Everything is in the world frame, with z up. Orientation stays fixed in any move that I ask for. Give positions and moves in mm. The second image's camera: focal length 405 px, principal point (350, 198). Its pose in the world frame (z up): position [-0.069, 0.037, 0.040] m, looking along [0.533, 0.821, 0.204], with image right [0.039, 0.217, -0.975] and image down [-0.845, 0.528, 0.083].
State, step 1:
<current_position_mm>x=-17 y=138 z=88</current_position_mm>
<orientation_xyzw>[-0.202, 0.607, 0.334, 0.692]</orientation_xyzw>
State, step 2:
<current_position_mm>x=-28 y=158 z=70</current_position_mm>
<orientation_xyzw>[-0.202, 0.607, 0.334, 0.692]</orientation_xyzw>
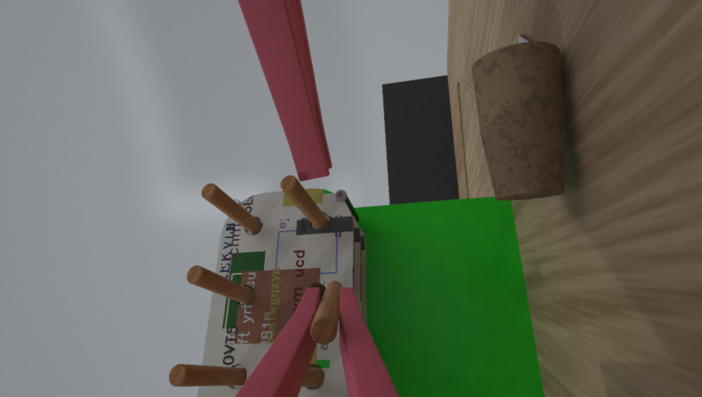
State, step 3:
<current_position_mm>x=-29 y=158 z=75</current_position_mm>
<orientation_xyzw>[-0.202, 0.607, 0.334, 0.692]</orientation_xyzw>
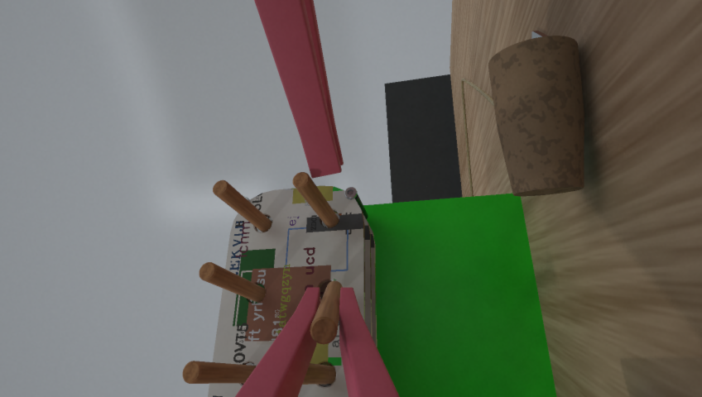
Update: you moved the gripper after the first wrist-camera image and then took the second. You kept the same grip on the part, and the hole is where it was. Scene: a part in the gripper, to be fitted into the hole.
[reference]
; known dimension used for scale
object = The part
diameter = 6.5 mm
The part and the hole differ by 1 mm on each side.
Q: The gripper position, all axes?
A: x=-29 y=158 z=75

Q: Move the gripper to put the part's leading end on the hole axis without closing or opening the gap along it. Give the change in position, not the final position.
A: x=0 y=0 z=4

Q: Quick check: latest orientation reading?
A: [-0.202, 0.607, 0.334, 0.692]

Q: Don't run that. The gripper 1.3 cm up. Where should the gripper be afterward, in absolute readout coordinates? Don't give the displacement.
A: x=-29 y=158 z=88
